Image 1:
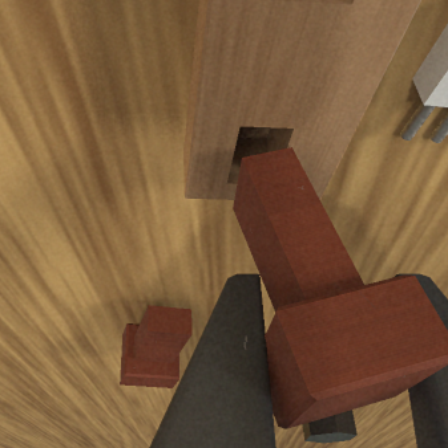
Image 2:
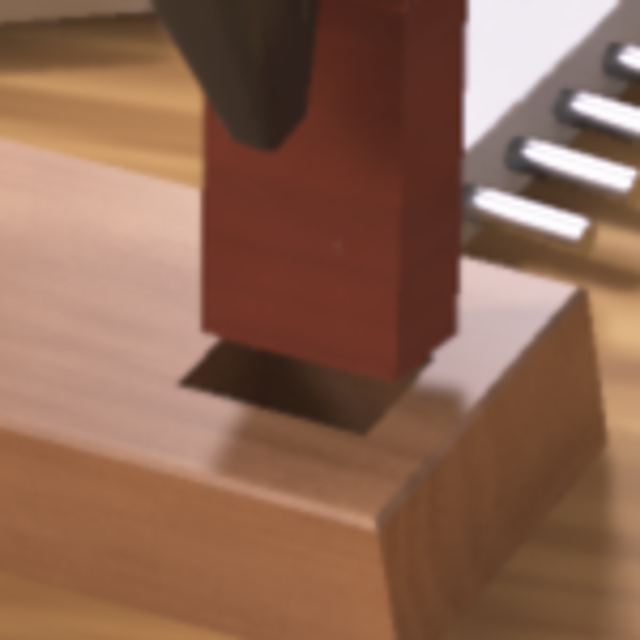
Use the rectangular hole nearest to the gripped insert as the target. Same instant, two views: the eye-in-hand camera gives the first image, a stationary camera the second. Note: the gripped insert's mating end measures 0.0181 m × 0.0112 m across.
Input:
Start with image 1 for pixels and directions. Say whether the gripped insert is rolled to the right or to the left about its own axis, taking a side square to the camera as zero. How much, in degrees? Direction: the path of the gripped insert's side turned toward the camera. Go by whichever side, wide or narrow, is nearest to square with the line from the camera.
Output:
right, 23°
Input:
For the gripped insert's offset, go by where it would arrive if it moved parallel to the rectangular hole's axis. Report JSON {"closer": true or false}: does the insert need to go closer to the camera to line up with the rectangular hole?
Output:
{"closer": true}
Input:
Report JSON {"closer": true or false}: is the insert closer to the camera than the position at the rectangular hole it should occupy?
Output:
{"closer": false}
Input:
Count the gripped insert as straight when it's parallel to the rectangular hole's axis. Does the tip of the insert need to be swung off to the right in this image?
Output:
Yes.
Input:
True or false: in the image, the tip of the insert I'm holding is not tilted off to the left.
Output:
False
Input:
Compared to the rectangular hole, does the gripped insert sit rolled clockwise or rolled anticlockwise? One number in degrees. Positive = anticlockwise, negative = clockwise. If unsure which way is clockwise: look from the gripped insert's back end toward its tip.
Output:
3
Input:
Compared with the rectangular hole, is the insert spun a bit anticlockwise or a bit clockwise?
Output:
anticlockwise
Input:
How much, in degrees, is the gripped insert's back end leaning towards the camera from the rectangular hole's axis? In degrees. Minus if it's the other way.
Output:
-5
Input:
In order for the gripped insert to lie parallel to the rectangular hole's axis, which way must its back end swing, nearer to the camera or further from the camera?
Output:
nearer
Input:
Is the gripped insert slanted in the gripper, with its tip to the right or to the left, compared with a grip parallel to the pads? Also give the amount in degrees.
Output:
left, 15°
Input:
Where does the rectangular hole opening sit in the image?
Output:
[258, 158]
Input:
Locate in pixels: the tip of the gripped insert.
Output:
[260, 179]
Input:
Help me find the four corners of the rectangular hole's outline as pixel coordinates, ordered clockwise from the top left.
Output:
[240, 126], [294, 128], [273, 185], [226, 183]
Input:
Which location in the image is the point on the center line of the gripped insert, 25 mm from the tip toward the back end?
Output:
[304, 273]
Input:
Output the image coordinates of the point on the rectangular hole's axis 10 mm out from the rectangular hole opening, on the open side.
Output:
[262, 192]
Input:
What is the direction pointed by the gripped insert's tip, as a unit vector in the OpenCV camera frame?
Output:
[-0.26, -0.83, 0.49]
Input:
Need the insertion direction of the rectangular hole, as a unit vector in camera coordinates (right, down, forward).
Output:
[-0.01, -0.84, 0.54]
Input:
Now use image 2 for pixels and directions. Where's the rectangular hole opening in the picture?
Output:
[305, 371]
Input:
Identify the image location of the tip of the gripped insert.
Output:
[329, 333]
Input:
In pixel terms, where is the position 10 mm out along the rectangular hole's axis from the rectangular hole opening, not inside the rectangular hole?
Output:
[289, 274]
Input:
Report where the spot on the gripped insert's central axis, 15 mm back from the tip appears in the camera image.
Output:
[333, 164]
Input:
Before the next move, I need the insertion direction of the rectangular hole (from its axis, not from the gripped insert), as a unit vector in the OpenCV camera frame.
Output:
[0.06, 0.73, 0.68]
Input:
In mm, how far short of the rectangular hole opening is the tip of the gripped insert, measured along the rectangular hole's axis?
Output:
4.2 mm
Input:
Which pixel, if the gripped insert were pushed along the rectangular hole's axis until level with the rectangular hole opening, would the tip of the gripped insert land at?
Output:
[336, 374]
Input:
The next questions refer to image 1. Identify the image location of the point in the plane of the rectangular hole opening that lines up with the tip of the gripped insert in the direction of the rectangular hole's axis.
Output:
[258, 165]
